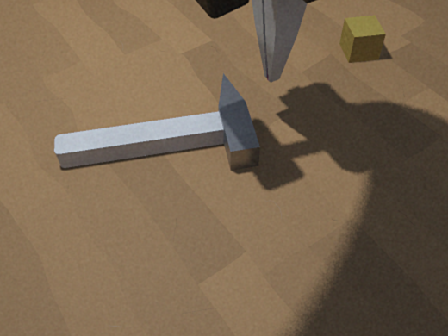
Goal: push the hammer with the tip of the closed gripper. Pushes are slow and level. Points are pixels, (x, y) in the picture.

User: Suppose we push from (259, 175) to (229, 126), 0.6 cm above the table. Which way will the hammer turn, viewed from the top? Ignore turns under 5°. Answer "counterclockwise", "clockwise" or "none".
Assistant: counterclockwise
